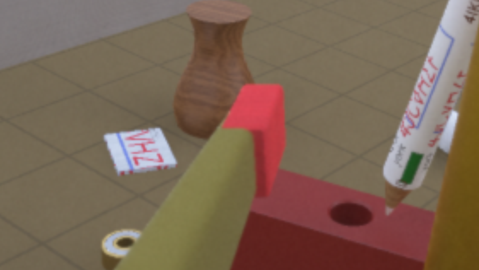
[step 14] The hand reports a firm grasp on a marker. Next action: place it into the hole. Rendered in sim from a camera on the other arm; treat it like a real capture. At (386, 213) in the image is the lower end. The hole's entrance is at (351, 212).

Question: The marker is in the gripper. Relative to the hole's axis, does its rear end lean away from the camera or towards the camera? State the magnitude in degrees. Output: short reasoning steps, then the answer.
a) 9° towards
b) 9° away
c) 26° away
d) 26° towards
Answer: If it were straight, the marker would be seen about 57° from end-on
It's seen about 48° from end-on
Its rear end leans 57 - 48 = 9° towards the camera, so its lower end points away from the camera
So: a

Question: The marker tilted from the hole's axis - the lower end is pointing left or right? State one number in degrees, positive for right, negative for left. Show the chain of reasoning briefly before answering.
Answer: Lower end at (386, 213)
50 mm back along its center line: (437, 91)
If it were straight, that would be at (404, 70)
The difference has a component of 34.1 px right
At about 3.45 px/mm, that's 34.1 / 3.45 = 9.9 mm
Its rear end leans asin(9.9 / 50) = 11° that way, so its lower end points left
So: -11

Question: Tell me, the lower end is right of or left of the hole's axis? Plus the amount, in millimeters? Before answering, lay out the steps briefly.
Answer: Lower end at (386, 213), hole at (351, 212)
Gap along the axis ≈ 2.8 mm
Pushed straight in, it lands at (386, 221)
Its miss has a component of 35.5 px right
Scale that way ≈ 3.13 px/mm
Offset = 35.5 / 3.13 = 11.3 mm
So: 11.3 mm right

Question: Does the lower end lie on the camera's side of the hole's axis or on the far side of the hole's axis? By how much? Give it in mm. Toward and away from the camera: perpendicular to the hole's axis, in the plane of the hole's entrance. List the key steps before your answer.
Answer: Lower end at (386, 213), hole at (351, 212)
Gap along the axis ≈ 2.8 mm
Pushed straight in, it lands at (386, 221)
Its miss has a component of 4.9 px towards the camera
Scale that way ≈ 1.76 px/mm
Offset = 4.9 / 1.76 = 2.8 mm
So: 2.8 mm to the camera's side

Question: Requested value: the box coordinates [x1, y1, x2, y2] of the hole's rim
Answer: [329, 200, 372, 224]

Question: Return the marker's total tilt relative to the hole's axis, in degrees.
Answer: 15
